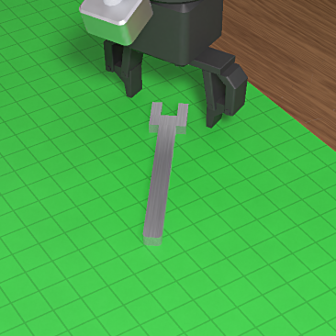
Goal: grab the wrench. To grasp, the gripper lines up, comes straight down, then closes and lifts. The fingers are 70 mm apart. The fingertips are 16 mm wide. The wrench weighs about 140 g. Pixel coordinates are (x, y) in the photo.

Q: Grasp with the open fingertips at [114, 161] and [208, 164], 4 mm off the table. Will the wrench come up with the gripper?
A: Yes.
